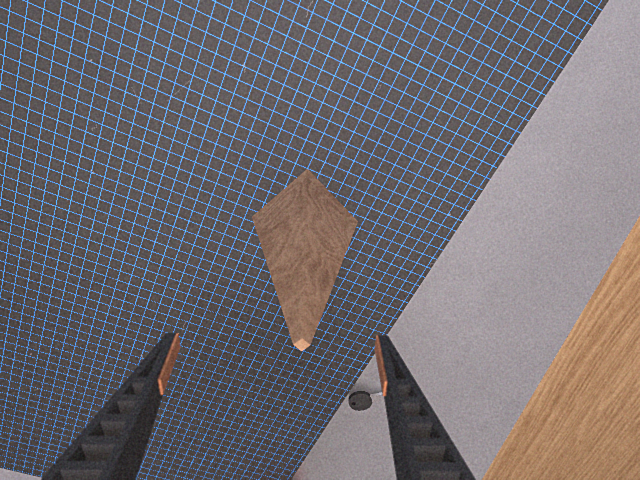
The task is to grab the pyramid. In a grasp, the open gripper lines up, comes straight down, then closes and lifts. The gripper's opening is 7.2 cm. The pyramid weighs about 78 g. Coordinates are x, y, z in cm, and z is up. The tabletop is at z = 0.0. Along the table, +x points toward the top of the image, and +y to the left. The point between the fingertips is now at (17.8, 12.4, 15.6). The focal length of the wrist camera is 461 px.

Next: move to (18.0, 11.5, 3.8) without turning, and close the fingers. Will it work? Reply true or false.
false

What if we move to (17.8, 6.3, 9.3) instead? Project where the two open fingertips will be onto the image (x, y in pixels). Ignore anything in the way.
(337, 252) and (482, 255)

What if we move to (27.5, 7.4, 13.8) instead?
(311, 51) and (546, 58)

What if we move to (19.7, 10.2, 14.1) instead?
(238, 275) and (428, 278)

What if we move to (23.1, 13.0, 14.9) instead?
(139, 200) and (361, 204)

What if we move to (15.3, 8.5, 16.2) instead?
(286, 399) and (472, 401)

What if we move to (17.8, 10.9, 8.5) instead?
(244, 245) and (387, 248)

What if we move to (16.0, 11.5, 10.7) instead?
(227, 301) and (377, 303)
